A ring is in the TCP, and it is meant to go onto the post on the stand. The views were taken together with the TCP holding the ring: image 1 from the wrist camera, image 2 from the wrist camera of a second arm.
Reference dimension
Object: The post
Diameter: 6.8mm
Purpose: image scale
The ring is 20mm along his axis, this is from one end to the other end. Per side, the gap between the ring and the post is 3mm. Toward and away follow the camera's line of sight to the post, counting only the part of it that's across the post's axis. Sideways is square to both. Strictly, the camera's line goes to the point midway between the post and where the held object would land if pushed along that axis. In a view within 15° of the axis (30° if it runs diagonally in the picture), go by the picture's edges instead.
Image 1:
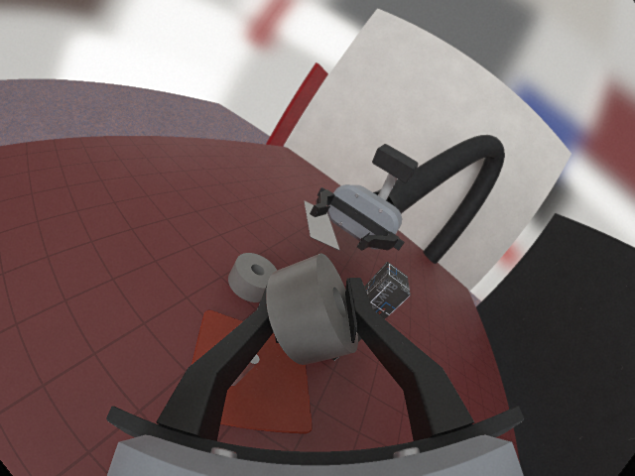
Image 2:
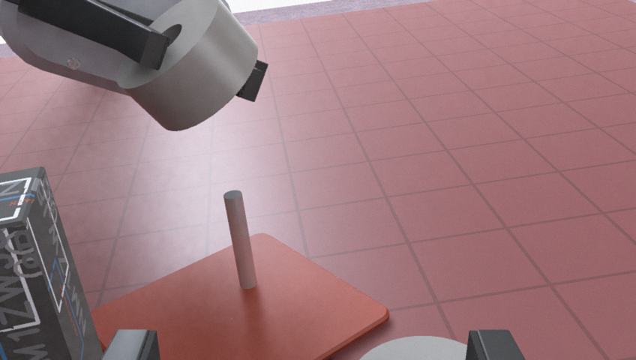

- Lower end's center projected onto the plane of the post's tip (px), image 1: x=256, y=358
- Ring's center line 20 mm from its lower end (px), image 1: x=338, y=302
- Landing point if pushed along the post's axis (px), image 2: x=228, y=196
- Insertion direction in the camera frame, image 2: [0.10, 0.89, 0.45]
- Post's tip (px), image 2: x=232, y=194
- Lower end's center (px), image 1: x=294, y=316
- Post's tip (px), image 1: x=253, y=358
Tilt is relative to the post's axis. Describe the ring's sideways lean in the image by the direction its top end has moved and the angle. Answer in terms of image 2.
Left, 30°
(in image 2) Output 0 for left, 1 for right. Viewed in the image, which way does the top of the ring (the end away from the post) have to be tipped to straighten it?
1
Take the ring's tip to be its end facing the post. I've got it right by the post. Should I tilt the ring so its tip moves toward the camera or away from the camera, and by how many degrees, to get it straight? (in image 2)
Tip toward the camera, 12°
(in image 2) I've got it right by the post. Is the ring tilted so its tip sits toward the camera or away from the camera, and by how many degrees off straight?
Tip away from the camera, 12°
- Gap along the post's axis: 42.4 mm
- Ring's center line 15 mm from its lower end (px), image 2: x=177, y=51
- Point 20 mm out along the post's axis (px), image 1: x=268, y=341
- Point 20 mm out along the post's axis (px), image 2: x=223, y=143
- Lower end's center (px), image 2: x=208, y=83
